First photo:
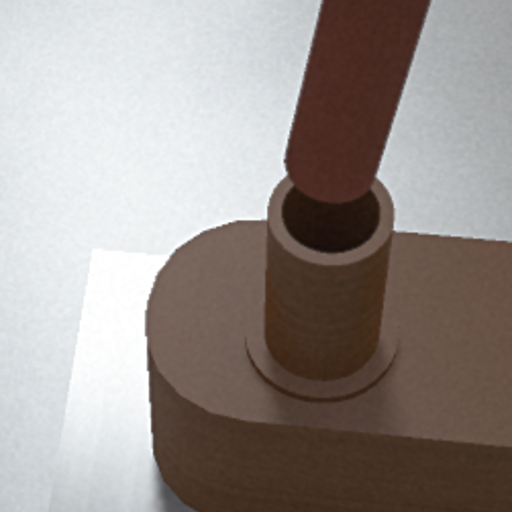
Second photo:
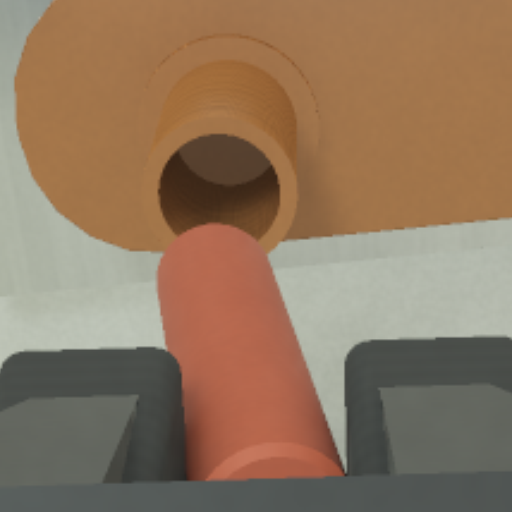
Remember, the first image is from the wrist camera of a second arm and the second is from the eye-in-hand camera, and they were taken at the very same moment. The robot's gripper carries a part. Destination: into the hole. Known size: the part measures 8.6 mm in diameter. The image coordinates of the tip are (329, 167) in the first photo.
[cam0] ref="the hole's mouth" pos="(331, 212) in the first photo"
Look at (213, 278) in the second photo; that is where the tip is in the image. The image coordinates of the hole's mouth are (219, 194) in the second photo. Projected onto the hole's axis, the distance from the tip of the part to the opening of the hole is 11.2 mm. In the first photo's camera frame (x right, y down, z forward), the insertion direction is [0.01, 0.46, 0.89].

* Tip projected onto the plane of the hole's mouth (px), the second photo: (219, 233)
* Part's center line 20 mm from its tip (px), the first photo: (369, 23)
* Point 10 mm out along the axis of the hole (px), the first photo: (336, 148)
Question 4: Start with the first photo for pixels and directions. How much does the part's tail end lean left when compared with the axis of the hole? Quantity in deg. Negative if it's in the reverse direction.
-7
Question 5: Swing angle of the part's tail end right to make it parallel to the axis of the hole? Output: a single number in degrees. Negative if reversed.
-7
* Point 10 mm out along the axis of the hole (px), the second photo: (214, 231)
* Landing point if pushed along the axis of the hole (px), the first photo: (324, 238)
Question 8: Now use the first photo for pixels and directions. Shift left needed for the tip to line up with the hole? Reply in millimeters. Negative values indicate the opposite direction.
0
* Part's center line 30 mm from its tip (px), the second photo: (253, 434)
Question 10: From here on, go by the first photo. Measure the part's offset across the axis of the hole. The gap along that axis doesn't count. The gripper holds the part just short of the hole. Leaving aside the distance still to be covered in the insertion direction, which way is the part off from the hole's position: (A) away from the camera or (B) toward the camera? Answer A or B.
B
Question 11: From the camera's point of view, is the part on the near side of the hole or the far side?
The near side.
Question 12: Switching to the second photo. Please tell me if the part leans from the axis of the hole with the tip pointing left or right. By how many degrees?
Left, 7°
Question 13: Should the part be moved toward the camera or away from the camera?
toward the camera
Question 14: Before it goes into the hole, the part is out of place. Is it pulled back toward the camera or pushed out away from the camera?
Pushed out
